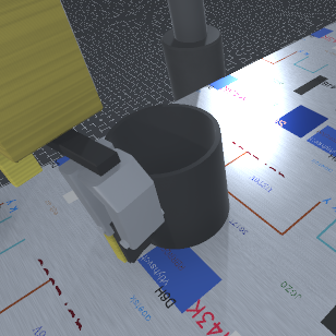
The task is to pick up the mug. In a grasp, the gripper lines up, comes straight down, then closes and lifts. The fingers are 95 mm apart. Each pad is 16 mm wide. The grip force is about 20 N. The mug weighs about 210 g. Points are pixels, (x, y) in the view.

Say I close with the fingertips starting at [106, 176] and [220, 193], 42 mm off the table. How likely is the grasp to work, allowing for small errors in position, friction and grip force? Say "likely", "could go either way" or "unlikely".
likely
